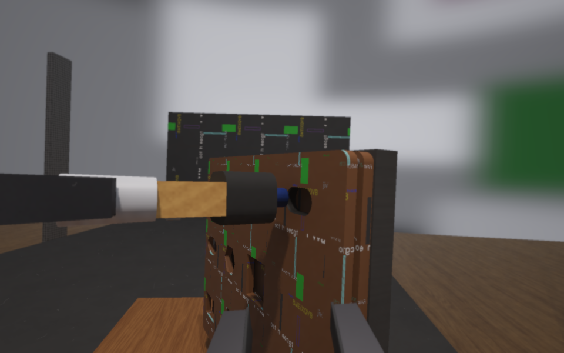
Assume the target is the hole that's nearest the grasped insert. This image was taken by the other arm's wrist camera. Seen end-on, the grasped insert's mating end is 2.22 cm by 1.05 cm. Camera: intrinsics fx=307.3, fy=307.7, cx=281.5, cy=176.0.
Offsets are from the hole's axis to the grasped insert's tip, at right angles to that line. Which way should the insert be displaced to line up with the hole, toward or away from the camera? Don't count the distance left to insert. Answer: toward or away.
toward
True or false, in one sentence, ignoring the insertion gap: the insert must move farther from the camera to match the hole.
False, it must not move farther from the camera.
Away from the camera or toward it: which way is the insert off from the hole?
away
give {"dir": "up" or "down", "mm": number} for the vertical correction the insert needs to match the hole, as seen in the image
{"dir": "down", "mm": 2.2}
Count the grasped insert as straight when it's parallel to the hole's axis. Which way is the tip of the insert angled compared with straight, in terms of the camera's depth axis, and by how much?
Toward the camera, 2°
